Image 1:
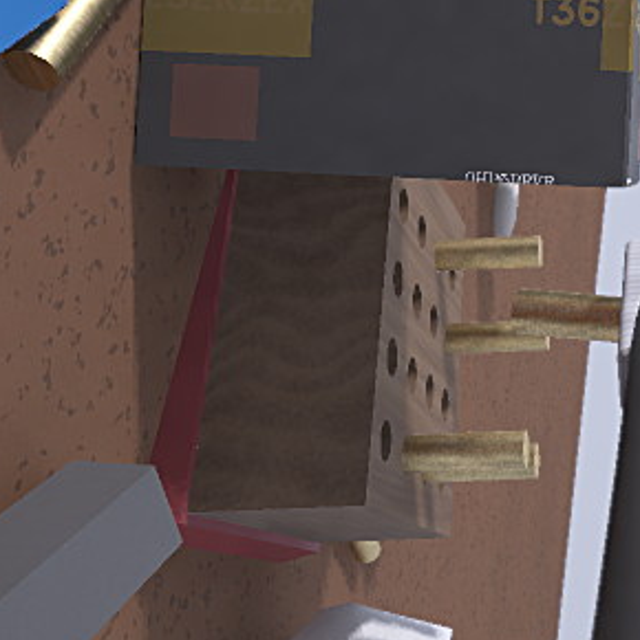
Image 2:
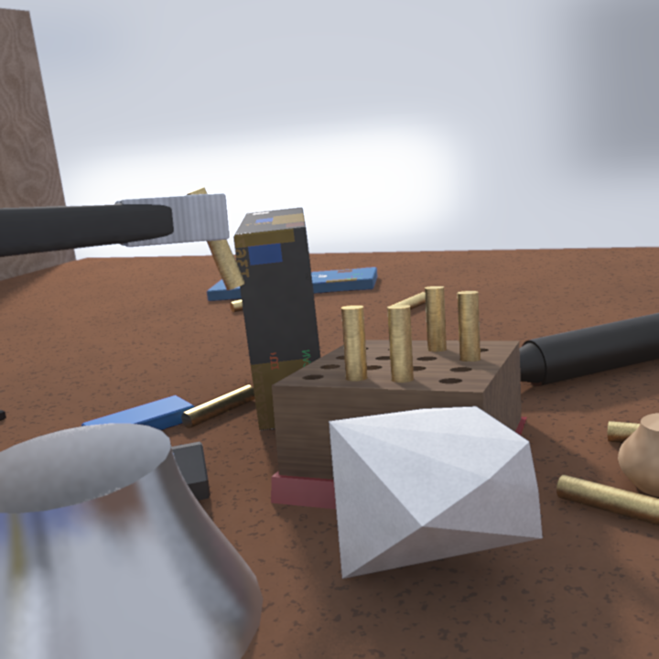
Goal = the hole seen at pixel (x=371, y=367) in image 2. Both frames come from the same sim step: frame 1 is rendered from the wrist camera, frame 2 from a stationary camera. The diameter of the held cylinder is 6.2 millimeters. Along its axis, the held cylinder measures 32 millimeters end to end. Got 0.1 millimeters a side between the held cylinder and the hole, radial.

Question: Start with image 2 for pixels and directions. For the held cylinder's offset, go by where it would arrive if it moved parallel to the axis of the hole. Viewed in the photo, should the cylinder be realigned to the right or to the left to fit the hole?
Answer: Right
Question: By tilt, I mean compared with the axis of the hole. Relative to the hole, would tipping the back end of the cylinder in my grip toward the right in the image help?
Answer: Yes
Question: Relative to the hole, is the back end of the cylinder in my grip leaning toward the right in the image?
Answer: No
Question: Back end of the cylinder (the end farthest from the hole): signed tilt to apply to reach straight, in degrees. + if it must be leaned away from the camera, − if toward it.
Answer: 5°
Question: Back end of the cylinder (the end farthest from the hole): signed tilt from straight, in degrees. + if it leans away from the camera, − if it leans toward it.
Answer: -5°
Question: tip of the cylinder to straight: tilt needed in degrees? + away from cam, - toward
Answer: -5°
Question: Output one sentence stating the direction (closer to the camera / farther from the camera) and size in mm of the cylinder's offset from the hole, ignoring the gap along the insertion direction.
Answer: The cylinder is 16 mm farther from the camera.
